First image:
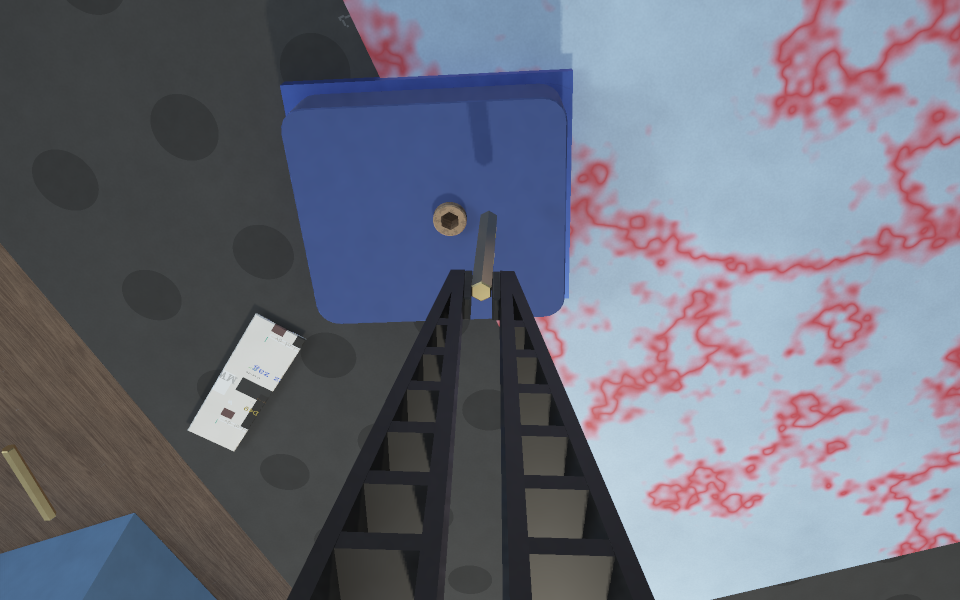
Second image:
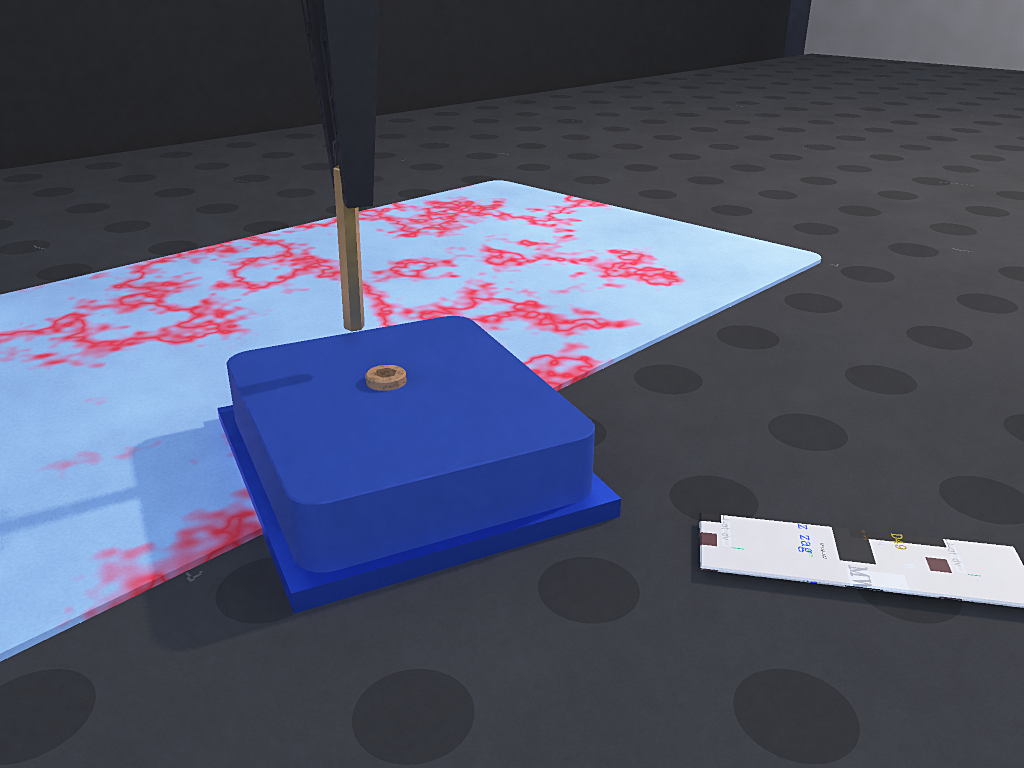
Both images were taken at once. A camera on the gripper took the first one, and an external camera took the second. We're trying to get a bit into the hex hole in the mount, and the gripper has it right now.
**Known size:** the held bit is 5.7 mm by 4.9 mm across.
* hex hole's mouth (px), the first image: x=449, y=221
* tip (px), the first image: x=488, y=218
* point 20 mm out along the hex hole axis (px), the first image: x=445, y=249
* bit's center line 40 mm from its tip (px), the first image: x=481, y=285
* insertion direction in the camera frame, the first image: [0.02, -0.51, 0.86]
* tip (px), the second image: x=354, y=327
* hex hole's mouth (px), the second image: x=385, y=372
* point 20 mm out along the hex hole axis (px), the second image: x=380, y=301
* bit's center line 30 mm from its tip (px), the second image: x=347, y=219
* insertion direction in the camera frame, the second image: [-0.01, 0.90, 0.44]
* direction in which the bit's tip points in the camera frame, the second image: [-0.03, 0.88, 0.47]
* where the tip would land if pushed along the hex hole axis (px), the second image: x=356, y=357
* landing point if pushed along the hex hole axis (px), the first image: x=488, y=207

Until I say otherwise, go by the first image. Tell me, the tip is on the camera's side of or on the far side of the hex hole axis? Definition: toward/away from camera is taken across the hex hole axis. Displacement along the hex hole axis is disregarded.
camera's side

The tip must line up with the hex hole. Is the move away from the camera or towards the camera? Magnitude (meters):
away, 0.0056 m

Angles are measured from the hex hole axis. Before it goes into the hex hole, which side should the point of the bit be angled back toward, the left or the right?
It should be angled back toward the left.

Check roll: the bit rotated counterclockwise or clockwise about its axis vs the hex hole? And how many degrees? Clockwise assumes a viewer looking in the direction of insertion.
clockwise, 4°
